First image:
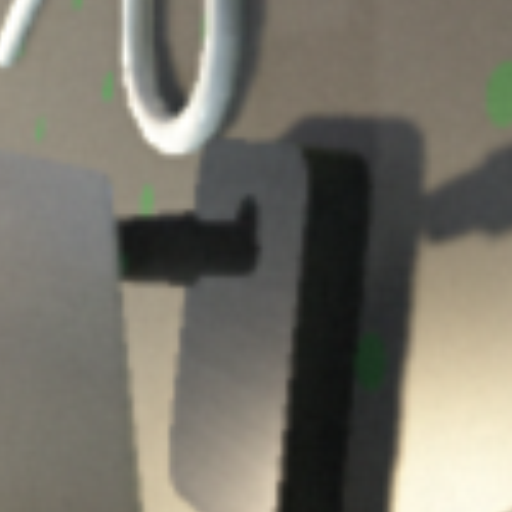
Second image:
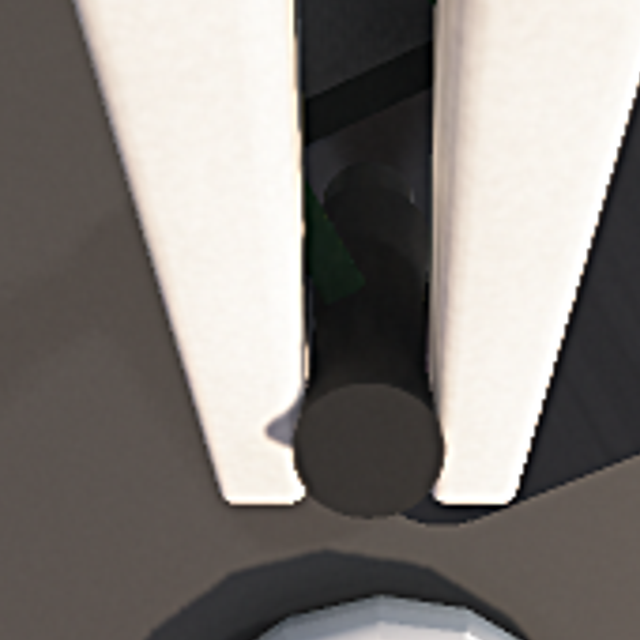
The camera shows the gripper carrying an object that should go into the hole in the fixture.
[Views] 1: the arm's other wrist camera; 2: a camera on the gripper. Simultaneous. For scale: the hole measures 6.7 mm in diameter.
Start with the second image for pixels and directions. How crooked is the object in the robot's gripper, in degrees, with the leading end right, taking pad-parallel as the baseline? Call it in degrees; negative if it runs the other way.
0
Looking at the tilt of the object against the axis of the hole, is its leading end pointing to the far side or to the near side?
far side
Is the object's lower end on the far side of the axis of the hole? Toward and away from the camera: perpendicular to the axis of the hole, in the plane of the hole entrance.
no
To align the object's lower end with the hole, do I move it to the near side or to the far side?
far side
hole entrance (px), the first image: [246, 221]
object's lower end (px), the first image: [247, 248]
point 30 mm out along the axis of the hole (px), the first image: [7, 201]
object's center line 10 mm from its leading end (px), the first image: [166, 249]
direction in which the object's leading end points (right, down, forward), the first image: [0.91, 0.05, 0.40]
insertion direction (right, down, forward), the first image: [0.93, 0.12, 0.34]
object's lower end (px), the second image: [368, 202]
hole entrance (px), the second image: [419, 314]
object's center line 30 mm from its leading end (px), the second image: [368, 406]
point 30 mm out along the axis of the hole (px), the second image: [409, 560]
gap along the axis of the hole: 4.8 mm
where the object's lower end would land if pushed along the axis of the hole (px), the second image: [371, 171]
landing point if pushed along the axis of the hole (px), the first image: [286, 251]
